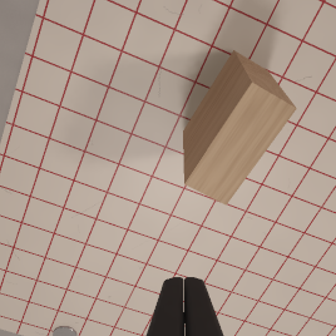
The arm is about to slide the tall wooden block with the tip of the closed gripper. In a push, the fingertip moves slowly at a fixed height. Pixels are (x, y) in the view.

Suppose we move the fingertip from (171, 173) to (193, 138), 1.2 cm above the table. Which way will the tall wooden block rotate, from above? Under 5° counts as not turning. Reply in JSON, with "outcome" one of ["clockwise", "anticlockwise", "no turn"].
{"outcome": "no turn"}
